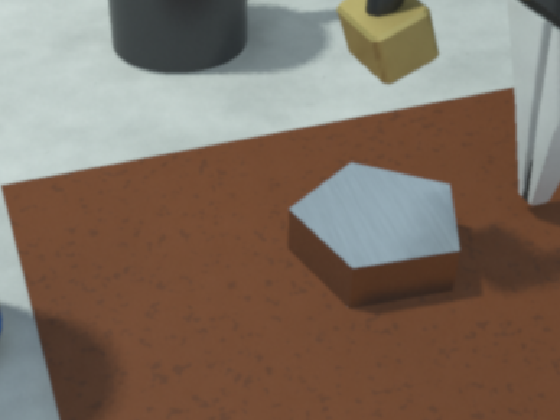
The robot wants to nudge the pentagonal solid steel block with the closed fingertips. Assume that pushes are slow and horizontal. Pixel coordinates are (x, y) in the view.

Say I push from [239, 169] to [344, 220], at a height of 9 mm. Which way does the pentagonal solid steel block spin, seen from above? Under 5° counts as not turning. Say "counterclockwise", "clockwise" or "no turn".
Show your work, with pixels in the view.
In the view, it goes mostly right.
The center of mass is at [378, 233].
The push's line passes through the center of mass.
Pushing right, through the center of mass, slides it with almost no turn.
Answer: no turn
